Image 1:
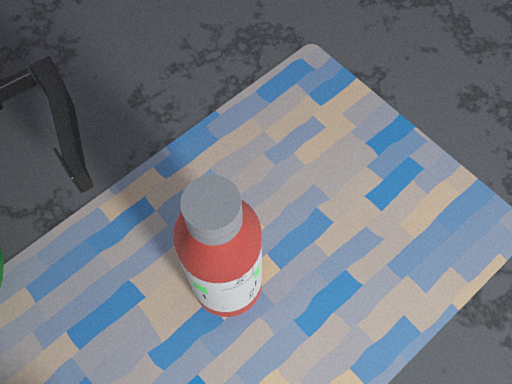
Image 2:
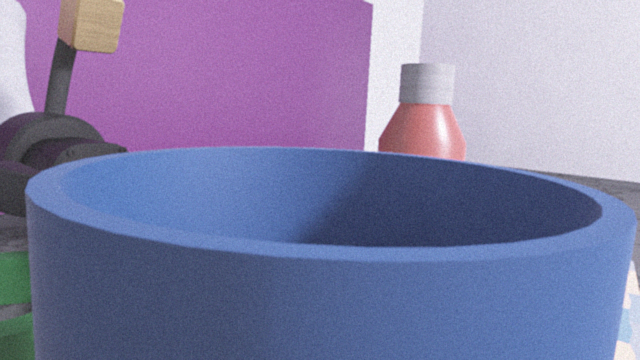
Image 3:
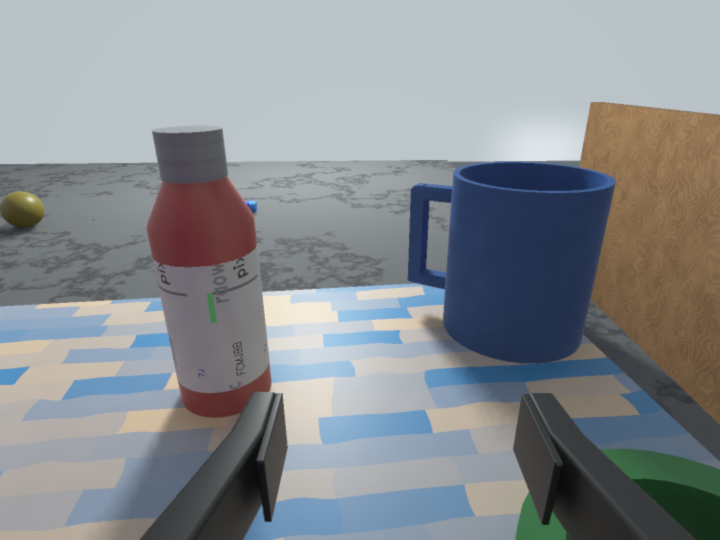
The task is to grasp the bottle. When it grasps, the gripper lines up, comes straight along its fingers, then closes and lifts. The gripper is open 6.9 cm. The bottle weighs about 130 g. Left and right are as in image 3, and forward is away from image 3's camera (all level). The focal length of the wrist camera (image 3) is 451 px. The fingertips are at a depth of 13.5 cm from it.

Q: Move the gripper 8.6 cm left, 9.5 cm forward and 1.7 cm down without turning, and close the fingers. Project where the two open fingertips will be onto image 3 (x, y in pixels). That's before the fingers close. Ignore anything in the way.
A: (147, 318) and (282, 318)

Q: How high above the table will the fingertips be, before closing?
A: 4.0 cm

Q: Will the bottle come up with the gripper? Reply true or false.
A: true

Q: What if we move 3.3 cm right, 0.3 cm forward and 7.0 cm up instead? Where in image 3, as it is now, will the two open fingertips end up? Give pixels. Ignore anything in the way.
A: (398, 187) and (683, 185)

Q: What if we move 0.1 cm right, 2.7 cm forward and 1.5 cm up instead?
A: (296, 331) and (499, 331)

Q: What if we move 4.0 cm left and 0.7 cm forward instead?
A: (160, 406) and (379, 407)

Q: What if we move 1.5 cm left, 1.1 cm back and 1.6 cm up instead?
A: (219, 402) and (480, 404)
